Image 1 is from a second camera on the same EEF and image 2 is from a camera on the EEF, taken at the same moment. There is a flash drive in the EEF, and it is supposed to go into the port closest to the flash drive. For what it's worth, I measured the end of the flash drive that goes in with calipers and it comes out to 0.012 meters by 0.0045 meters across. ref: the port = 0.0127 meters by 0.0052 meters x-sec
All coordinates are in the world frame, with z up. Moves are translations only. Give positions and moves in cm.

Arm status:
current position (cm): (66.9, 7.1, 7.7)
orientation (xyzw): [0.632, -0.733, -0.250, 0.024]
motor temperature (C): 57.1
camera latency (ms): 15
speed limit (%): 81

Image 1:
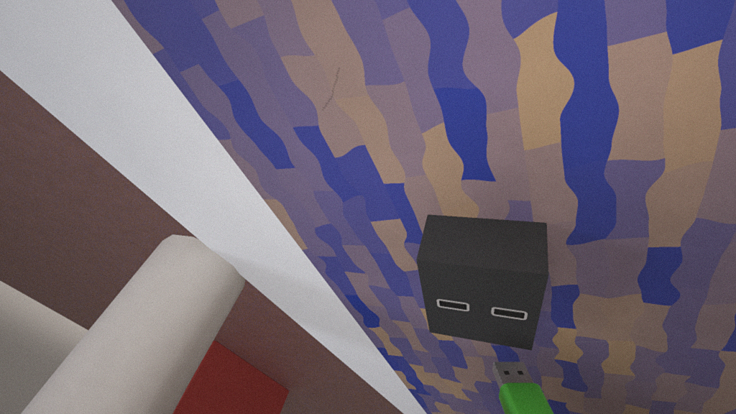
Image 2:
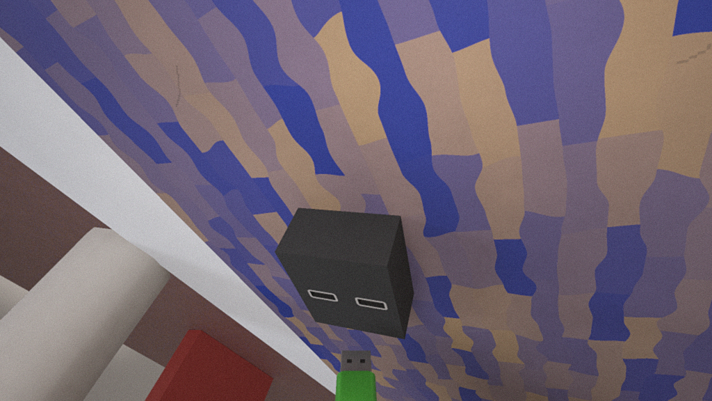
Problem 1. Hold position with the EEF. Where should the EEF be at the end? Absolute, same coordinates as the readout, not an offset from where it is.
(66.9, 7.1, 7.7)
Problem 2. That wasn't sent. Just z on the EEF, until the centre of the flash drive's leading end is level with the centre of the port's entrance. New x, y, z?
(66.9, 7.1, 5.3)
